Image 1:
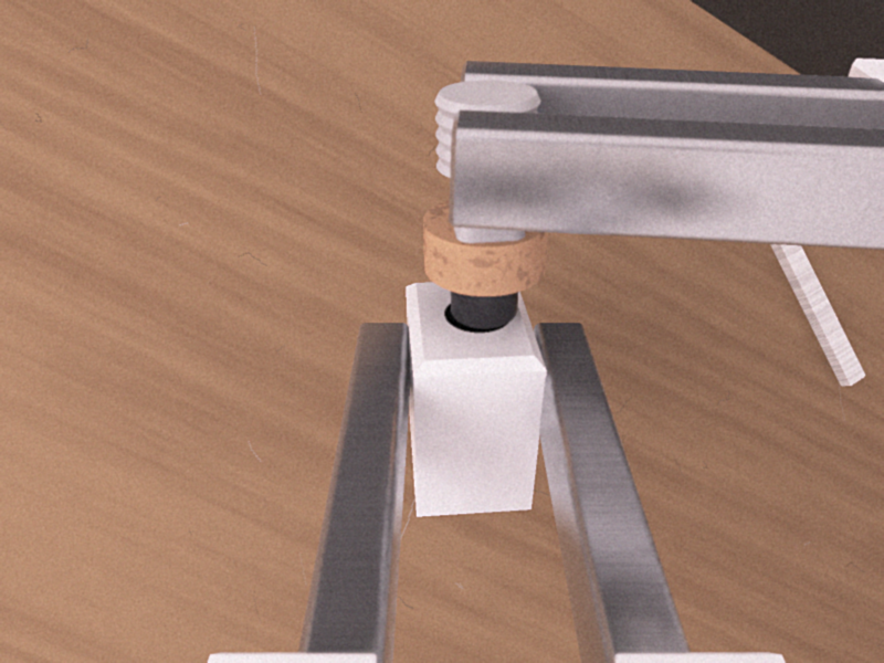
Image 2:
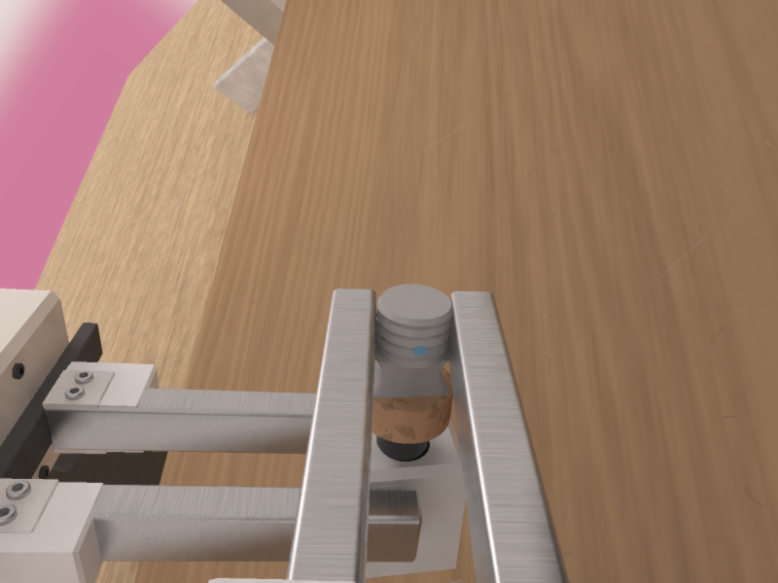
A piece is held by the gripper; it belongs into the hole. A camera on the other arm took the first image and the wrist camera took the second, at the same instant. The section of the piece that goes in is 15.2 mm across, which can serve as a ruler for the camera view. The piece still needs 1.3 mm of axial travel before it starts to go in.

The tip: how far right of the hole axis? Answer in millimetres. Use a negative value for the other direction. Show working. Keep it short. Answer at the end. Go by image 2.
Tip at (401, 442), hole at (404, 442)
Gap along the axis ≈ 1.3 mm
Pushed straight in, it lands at (401, 445)
Its miss has a component of 2.7 px left
Scale that way ≈ 3.32 px/mm
Offset = 2.7 / 3.32 = 0.8 mm
=> -0.8
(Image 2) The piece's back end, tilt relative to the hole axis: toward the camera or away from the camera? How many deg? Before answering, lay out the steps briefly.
If it were straight, the piece would be seen about 46° from end-on
It's seen about 48° from end-on
Its back end leans 48 - 46 = 2° away from the camera, so its tip points toward the camera
=> Away, 2°
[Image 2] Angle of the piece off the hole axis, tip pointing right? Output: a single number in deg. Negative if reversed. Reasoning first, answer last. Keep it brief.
Tip at (401, 442)
30 mm back along its center line: (409, 360)
If it were straight, that would be at (406, 361)
The difference has a component of 2.8 px right
At about 3.63 px/mm, that's 2.8 / 3.63 = 0.8 mm
Its back end leans asin(0.8 / 30) = 2° that way, so its tip points left
=> -2
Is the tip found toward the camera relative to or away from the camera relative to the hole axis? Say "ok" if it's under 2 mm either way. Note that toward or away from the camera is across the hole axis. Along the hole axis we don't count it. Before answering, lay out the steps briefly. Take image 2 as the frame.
Image 2: tip at (401, 442), hole at (404, 442)
Image 1: tip at (484, 311), hole at (477, 313)
Let g be the gap along the axis, d the offset away from image 2's camera, and s the offset to the right in image 2
s ≈ -0.8 mm
In image 2 it looks 0.0 mm out along the axis: 0.72 g + 0.69 d = 0.0
In image 1 it looks 1.4 mm across the axis (right is positive): -1.0 d + 0.07 s = 1.4
Solving: g = 1.4 mm, d = -1.5 mm
=> ok
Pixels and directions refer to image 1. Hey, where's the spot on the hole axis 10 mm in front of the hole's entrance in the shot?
(479, 276)
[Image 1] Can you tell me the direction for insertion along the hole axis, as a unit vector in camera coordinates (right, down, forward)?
[0.00, 0.83, 0.57]
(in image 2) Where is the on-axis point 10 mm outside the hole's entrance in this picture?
(405, 417)
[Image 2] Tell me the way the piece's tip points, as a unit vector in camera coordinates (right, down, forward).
[-0.07, 0.88, 0.48]
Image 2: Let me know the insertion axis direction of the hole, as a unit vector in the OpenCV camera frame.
[-0.04, 0.87, 0.50]
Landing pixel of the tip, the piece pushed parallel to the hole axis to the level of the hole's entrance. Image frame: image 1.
(483, 316)
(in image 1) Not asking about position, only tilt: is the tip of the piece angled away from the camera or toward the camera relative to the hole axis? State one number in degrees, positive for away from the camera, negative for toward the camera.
-2
